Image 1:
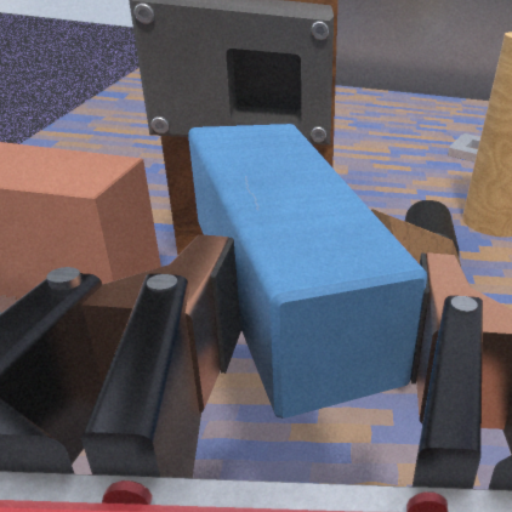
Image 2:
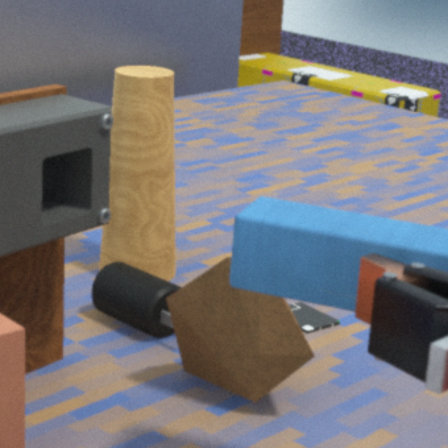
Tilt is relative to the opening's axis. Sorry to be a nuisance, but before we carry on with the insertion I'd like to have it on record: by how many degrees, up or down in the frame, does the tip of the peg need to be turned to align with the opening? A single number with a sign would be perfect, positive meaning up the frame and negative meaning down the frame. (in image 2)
+6°

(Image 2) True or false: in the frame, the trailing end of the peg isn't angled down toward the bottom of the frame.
True

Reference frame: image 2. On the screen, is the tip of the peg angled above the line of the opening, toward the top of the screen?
No

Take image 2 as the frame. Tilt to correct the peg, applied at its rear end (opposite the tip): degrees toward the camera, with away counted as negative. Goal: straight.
17°

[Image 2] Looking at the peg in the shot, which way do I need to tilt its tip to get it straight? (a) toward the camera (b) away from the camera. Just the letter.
b

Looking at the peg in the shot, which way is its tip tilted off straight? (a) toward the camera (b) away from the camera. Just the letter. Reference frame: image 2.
a
